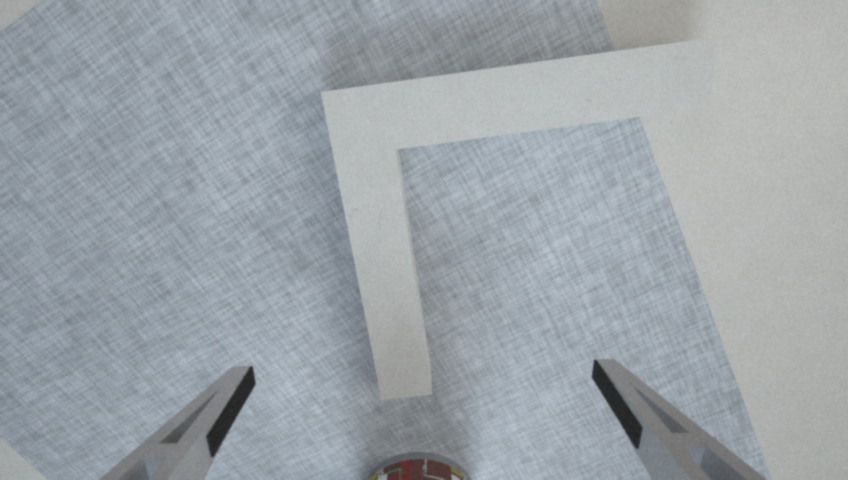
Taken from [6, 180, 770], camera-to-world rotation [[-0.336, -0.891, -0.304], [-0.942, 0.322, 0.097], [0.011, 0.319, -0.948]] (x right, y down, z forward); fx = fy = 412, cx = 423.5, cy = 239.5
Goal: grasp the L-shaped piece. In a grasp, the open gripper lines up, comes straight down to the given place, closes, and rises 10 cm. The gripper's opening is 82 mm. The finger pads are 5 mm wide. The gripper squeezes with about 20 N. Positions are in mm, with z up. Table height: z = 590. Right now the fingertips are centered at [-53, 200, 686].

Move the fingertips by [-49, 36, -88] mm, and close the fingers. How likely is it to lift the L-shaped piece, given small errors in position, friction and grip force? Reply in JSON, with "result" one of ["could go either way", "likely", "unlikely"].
{"result": "likely"}
